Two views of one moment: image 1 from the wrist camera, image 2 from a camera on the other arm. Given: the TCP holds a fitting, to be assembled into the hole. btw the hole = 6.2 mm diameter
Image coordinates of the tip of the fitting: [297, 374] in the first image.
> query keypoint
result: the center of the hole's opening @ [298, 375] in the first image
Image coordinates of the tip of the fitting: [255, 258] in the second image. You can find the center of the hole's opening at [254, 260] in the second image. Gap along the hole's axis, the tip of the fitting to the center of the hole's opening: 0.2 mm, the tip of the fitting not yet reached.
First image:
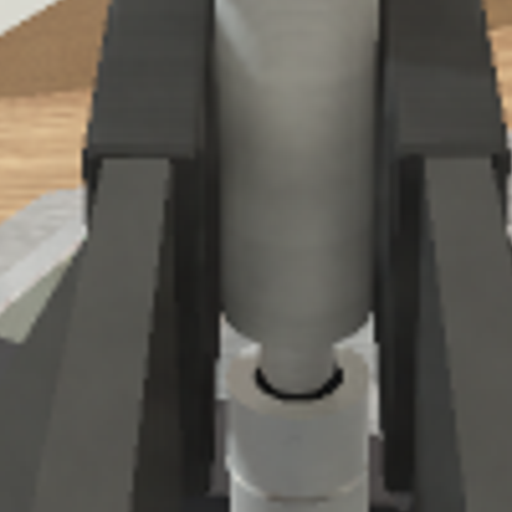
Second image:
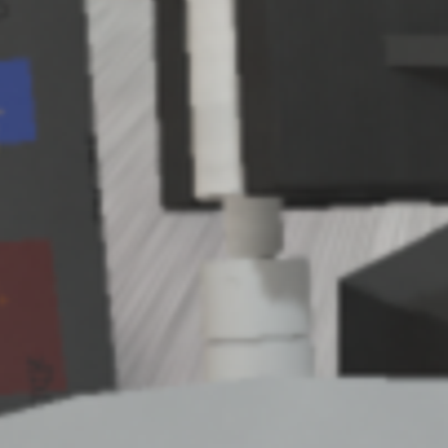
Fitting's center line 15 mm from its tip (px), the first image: [296, 198]
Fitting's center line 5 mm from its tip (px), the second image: [252, 206]
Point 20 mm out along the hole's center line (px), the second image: [244, 53]
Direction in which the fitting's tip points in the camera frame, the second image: [0.05, 0.98, -0.20]
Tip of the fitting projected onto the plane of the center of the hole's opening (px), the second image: [255, 260]
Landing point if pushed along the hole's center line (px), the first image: [297, 376]
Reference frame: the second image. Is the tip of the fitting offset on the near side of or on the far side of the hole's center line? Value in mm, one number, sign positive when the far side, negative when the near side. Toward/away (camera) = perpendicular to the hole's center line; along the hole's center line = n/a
0
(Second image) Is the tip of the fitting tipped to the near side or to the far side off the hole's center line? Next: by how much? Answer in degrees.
0°
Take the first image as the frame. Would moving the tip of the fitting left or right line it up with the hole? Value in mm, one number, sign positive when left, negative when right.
0
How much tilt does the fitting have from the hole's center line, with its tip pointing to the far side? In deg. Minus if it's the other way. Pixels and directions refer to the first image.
0
